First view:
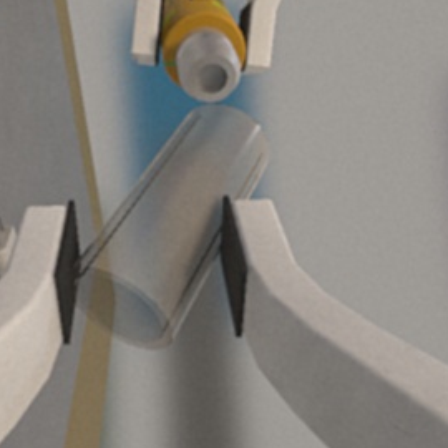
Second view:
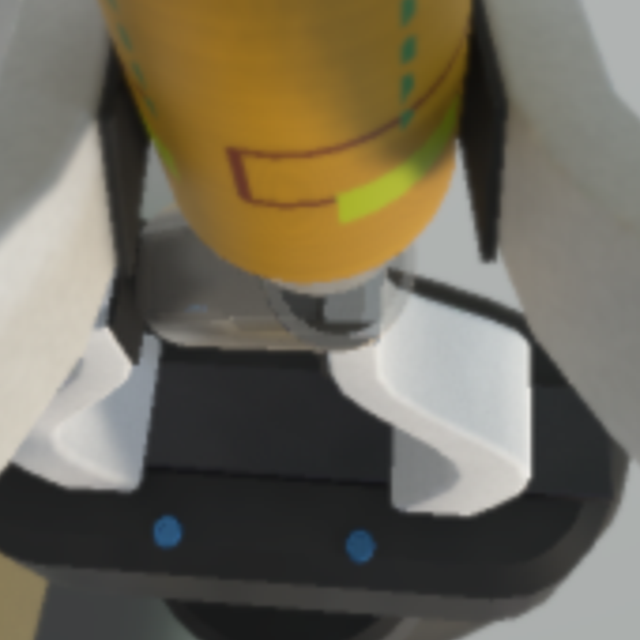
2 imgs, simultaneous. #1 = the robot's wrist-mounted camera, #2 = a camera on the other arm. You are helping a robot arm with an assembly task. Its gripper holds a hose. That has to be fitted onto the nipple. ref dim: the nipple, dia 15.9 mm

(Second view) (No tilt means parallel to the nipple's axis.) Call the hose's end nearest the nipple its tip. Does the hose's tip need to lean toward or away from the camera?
It needs to lean away from the camera.
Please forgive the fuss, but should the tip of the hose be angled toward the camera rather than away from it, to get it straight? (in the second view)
No
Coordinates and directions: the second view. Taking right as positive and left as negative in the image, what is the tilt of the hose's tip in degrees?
26°
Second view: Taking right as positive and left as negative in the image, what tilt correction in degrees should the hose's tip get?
-26°
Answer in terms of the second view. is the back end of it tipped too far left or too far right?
left
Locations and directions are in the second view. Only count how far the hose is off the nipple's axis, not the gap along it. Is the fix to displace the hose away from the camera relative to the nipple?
No
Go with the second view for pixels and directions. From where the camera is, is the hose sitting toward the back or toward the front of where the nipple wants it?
back
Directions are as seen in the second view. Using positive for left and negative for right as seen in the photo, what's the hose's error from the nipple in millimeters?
-1.3 mm
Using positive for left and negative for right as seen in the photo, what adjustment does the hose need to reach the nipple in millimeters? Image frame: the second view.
+1.3 mm
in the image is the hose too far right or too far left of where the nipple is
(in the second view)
too far right
